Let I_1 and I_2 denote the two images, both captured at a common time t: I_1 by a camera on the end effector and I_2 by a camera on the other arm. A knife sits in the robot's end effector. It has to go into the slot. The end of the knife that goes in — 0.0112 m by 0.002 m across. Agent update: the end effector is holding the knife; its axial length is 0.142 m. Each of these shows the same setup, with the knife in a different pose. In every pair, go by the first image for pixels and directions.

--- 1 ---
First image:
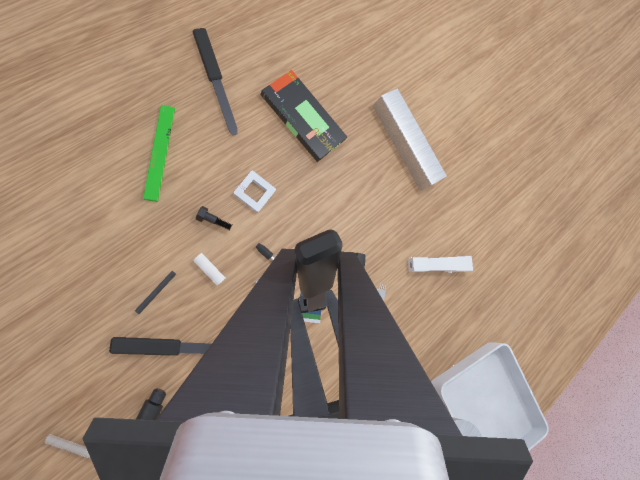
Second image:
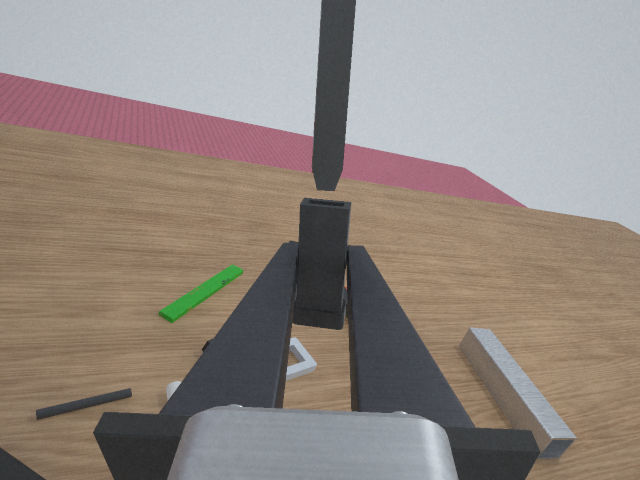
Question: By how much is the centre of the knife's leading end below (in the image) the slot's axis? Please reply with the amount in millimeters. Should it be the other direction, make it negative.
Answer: 5.4
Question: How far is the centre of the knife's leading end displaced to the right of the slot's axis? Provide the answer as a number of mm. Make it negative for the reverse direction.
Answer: 1.1
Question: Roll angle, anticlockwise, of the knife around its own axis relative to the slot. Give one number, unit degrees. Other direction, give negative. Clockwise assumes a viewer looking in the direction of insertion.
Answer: 15
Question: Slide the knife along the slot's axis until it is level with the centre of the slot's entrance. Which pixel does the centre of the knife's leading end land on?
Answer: [315, 309]

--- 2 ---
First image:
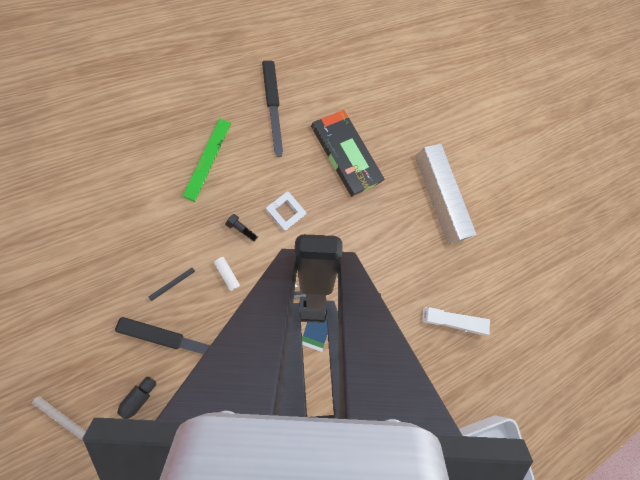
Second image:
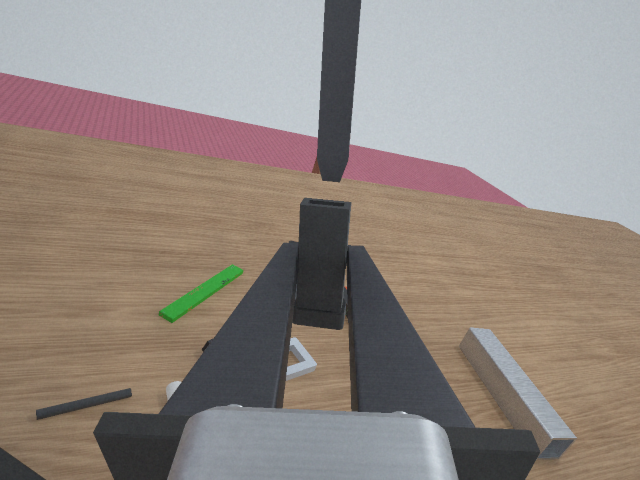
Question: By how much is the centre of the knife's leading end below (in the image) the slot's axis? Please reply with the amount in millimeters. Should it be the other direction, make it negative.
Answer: 4.9
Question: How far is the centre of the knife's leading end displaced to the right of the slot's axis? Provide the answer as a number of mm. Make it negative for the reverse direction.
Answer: 1.6
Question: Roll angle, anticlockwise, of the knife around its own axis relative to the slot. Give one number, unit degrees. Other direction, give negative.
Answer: 0
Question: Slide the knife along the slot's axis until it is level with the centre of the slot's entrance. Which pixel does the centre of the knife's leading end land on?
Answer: [315, 311]

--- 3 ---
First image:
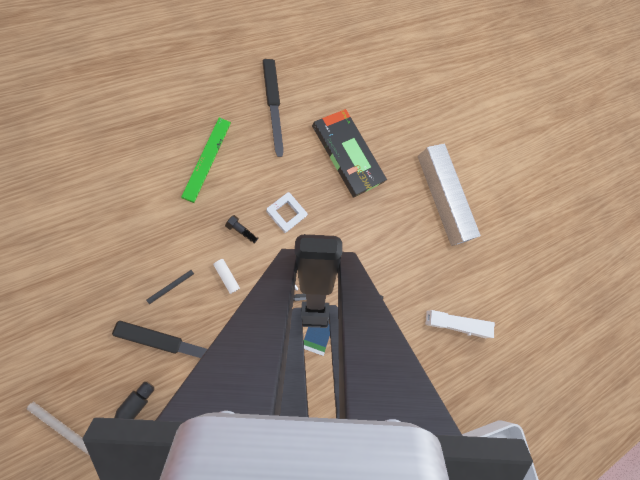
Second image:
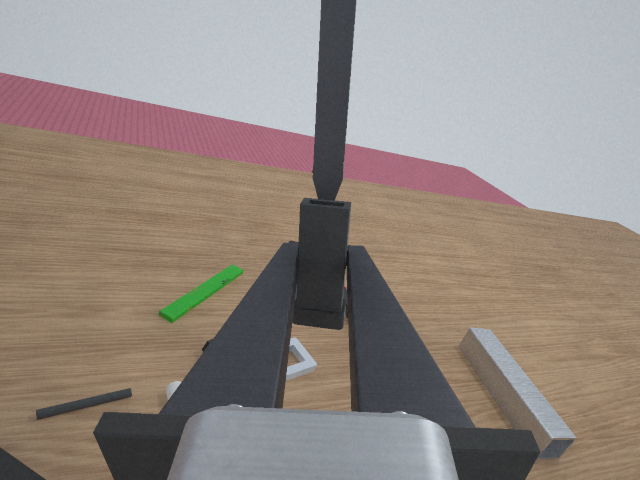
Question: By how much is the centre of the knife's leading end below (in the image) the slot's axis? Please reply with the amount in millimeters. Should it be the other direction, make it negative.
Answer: 0.0
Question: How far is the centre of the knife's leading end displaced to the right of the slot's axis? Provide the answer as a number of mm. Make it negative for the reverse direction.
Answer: 0.0
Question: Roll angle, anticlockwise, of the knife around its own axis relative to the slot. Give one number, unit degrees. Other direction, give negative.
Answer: 0
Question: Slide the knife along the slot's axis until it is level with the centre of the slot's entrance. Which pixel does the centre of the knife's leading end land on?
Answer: [315, 309]

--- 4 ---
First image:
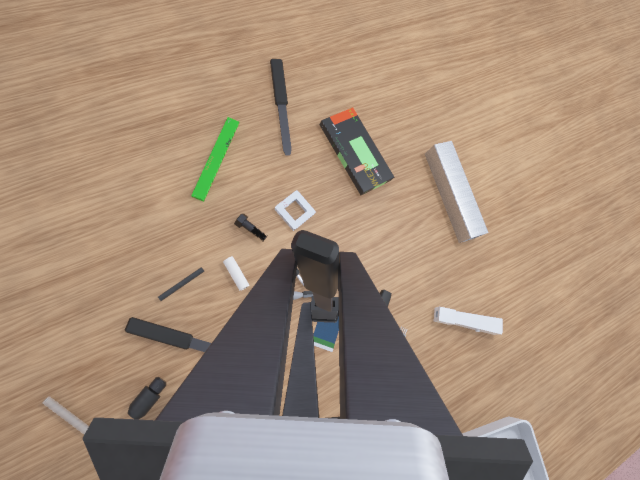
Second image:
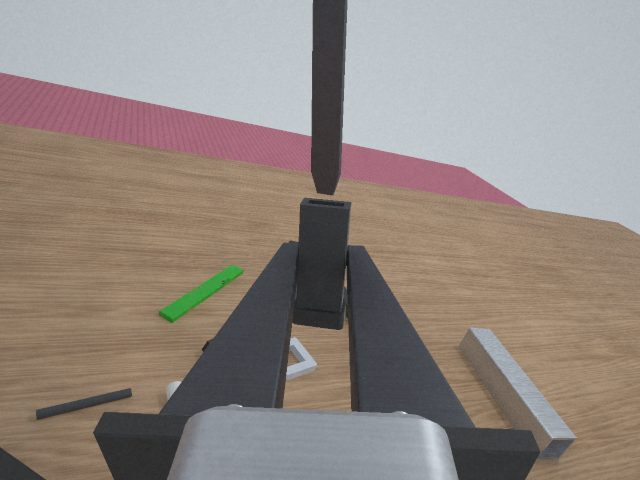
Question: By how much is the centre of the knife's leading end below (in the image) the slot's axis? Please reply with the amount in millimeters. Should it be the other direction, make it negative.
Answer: 4.7
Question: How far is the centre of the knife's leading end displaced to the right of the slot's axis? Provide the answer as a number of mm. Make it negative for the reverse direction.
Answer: -0.3
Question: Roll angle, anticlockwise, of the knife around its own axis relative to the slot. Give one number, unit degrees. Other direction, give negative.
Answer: -20
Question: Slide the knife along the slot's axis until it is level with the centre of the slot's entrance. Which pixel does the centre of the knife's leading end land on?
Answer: [324, 310]

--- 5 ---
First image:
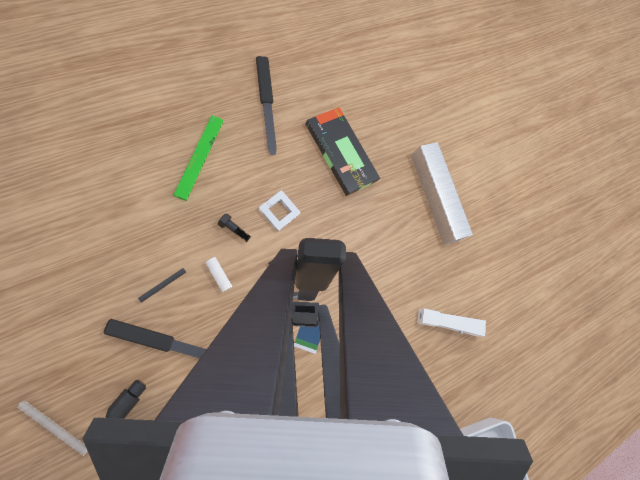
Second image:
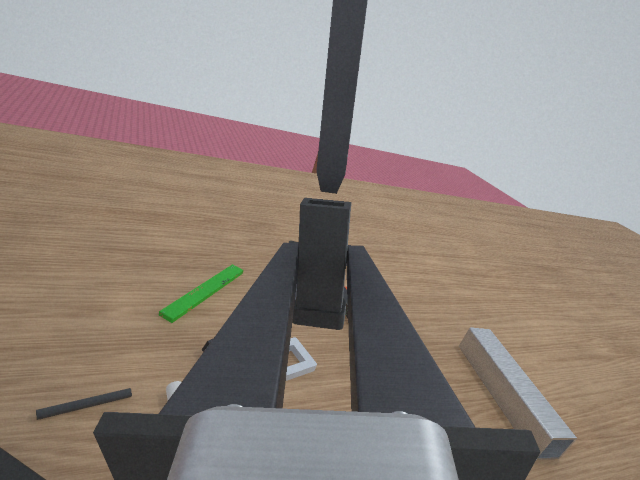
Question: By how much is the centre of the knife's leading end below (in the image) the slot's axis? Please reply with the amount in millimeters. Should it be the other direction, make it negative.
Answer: -5.7
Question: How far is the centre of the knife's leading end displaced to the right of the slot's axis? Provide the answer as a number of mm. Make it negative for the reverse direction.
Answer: 0.4
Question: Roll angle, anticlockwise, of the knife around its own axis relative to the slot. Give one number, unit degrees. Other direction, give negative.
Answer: 0
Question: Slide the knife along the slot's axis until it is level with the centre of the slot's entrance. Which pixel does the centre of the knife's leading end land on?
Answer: [305, 300]

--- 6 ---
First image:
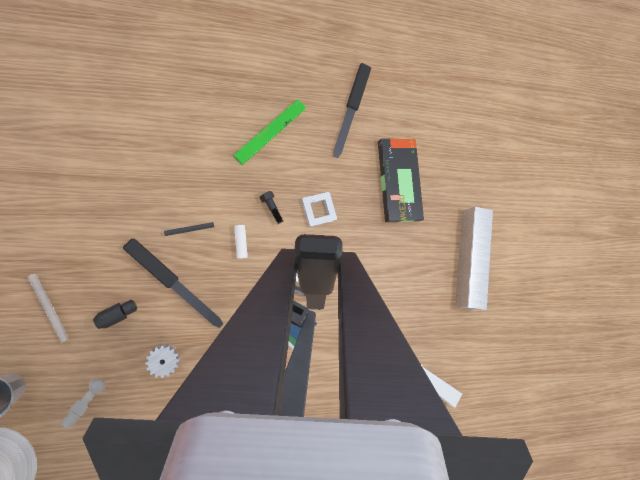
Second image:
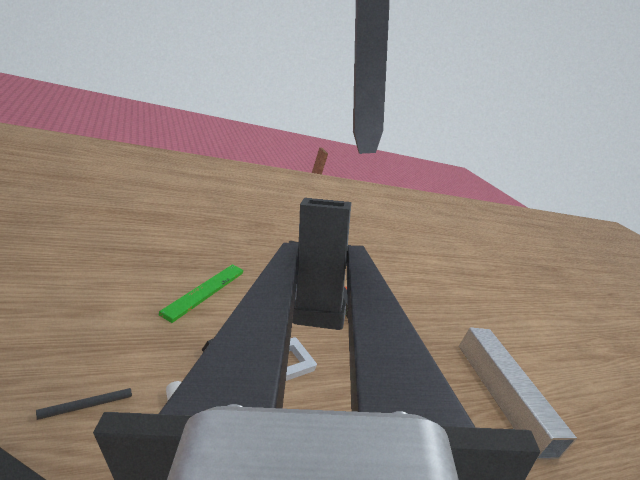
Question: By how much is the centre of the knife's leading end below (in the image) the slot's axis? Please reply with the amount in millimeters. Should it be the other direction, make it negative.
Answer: 2.6
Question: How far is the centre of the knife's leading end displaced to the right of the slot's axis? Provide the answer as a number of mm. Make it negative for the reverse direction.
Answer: 14.1
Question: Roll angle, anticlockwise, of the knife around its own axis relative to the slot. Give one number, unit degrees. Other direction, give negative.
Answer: 25
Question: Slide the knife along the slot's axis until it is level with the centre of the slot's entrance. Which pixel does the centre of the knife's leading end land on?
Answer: [313, 312]
